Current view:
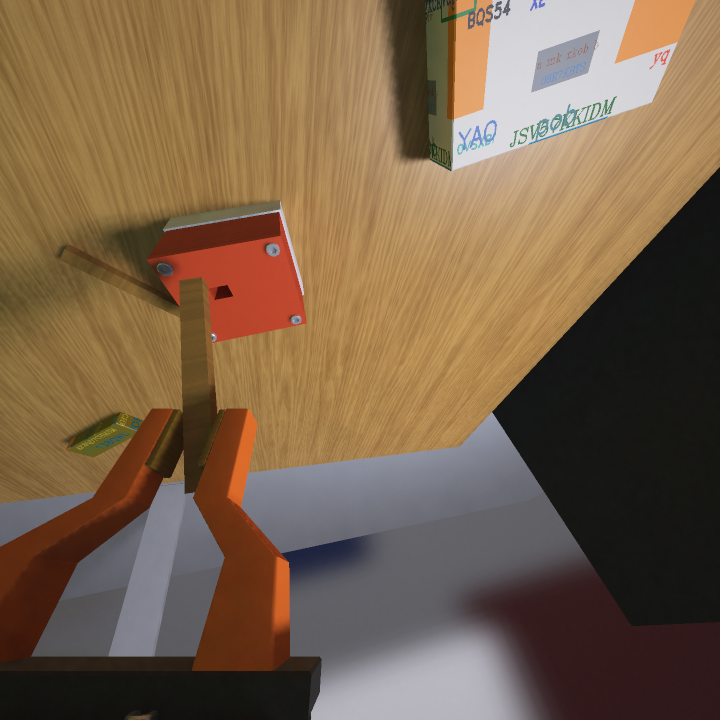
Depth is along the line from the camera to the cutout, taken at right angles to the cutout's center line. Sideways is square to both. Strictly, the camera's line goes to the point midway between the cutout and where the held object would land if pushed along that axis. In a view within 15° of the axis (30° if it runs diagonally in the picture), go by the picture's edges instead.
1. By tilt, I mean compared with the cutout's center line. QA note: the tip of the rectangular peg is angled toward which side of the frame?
Left
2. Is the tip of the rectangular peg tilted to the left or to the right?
The tip is tilted to the left.
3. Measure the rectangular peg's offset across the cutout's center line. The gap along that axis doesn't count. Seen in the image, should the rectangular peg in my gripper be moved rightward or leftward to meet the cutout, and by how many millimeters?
Rightward, 12 mm
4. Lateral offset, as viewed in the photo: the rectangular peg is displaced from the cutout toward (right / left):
Left
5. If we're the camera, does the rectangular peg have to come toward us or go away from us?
away from us
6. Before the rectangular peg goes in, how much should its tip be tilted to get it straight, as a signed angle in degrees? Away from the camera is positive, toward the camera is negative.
+17°
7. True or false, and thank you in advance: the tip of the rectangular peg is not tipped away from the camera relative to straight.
True
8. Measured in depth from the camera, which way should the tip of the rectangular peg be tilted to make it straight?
Away from the camera
